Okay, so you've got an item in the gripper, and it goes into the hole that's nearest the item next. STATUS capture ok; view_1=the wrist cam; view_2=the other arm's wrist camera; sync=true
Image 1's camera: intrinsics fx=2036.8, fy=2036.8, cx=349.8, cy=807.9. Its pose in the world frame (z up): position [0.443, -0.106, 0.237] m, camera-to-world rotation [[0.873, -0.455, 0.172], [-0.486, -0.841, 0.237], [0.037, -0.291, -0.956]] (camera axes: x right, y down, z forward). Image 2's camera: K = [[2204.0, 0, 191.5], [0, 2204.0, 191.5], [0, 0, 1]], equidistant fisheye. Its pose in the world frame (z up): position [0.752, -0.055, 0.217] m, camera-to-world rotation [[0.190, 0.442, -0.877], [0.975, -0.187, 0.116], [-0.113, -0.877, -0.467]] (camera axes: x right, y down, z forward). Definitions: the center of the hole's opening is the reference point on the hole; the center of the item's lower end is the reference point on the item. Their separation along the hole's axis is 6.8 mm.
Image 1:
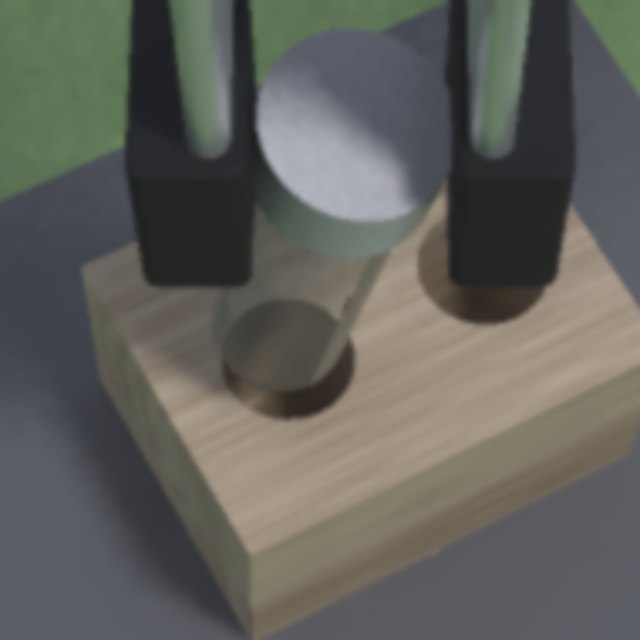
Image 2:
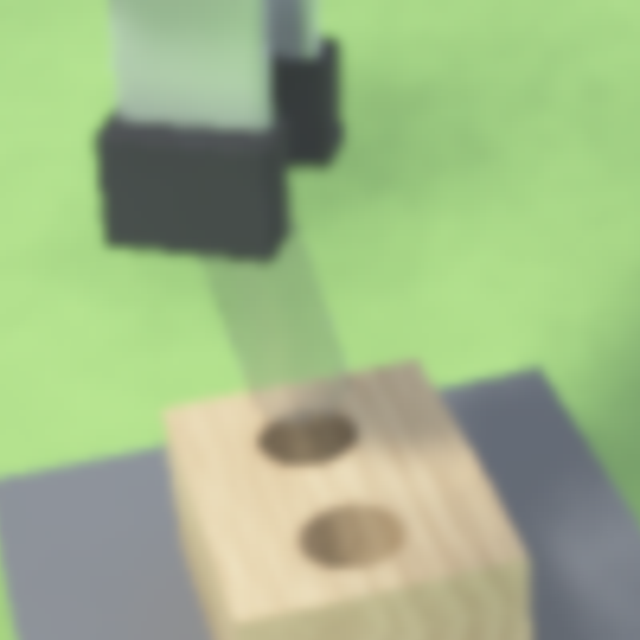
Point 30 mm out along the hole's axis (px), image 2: (288, 255)
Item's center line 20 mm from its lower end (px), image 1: (307, 252)
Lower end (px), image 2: (303, 392)
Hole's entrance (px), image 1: (287, 359)
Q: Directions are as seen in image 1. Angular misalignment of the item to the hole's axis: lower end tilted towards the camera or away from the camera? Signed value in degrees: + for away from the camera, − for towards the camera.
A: 9
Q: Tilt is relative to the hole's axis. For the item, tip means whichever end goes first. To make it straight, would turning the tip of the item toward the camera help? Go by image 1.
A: Yes
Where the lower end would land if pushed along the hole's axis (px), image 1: (276, 361)
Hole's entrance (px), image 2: (307, 437)
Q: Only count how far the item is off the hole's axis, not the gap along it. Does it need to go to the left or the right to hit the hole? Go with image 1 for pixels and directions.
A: right
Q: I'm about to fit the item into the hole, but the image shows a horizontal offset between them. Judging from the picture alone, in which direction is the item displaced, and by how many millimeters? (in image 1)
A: Left, 1.2 mm.
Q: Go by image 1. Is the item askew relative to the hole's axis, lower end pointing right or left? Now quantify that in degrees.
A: 8° left
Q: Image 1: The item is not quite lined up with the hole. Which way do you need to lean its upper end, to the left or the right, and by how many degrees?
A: To the left, 8°
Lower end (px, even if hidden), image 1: (276, 329)
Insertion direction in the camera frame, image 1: [-0.04, 0.29, 0.96]
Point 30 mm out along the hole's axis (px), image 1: (290, 199)
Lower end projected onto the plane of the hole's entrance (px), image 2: (307, 432)
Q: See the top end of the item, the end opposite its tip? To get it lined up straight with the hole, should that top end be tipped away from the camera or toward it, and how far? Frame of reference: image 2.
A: Away from the camera, 5 degrees.
